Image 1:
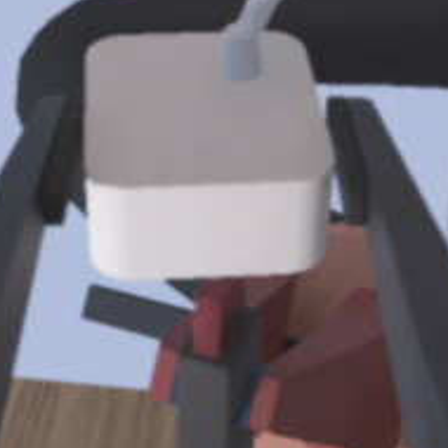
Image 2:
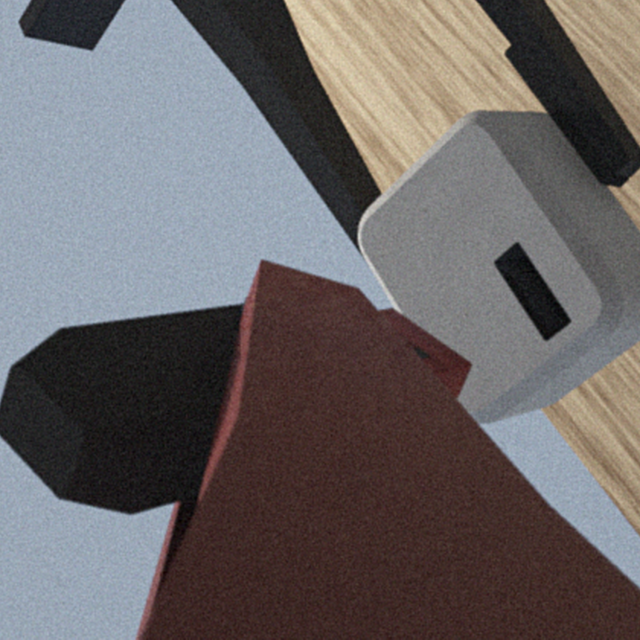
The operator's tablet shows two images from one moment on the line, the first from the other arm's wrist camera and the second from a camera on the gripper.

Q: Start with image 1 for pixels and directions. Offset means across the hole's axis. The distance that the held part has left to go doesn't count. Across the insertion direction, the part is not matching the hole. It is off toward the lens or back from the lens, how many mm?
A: Back from the lens, 4.3 mm.
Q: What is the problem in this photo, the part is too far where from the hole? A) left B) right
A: A
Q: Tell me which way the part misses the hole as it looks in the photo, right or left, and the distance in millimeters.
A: Left, 1.9 millimeters
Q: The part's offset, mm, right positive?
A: -1.9 mm
